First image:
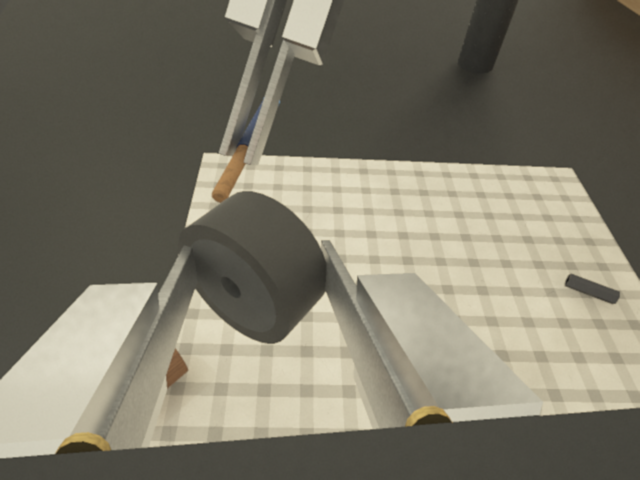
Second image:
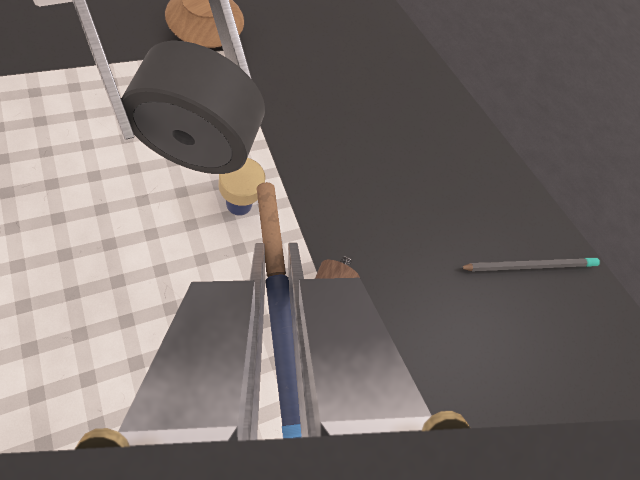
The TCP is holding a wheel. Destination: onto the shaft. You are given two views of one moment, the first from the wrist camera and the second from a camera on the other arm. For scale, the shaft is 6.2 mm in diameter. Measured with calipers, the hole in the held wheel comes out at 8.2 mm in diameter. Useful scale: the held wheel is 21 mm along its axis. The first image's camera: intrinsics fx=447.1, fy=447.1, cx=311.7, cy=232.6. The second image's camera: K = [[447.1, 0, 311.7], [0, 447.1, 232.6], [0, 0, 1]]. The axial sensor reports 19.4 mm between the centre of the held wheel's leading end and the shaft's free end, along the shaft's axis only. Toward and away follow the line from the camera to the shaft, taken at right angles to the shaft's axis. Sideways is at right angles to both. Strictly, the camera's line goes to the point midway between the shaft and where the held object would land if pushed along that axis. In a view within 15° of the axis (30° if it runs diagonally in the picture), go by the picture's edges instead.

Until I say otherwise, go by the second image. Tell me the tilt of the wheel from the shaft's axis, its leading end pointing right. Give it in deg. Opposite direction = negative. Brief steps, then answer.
Leading end at (183, 137)
20 mm back along its center line: (204, 93)
If it were straight, that would be at (180, 89)
The difference has a component of 23.8 px right
At about 2.87 px/mm, that's 23.8 / 2.87 = 8.3 mm
Its tail end leans asin(8.3 / 20) = 25° that way, so its leading end points left
So: -25

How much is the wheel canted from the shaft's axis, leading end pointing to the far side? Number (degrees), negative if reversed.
-2

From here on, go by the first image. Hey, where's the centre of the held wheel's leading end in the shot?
(273, 249)

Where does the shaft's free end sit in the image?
(218, 198)

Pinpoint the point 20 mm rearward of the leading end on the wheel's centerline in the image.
(232, 285)

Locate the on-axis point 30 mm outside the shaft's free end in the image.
(186, 256)

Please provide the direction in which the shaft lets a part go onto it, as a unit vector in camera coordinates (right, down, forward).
[0.19, -0.67, 0.71]

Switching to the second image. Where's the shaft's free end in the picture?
(265, 185)

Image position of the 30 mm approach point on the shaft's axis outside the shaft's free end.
(256, 110)

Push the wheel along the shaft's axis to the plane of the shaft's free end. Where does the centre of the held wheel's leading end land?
(186, 189)

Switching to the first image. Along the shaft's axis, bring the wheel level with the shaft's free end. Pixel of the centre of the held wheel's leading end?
(287, 211)

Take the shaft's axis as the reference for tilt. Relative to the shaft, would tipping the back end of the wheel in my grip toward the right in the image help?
Yes

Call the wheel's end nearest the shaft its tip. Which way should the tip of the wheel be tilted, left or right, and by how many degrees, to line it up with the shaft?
Left, 23 degrees
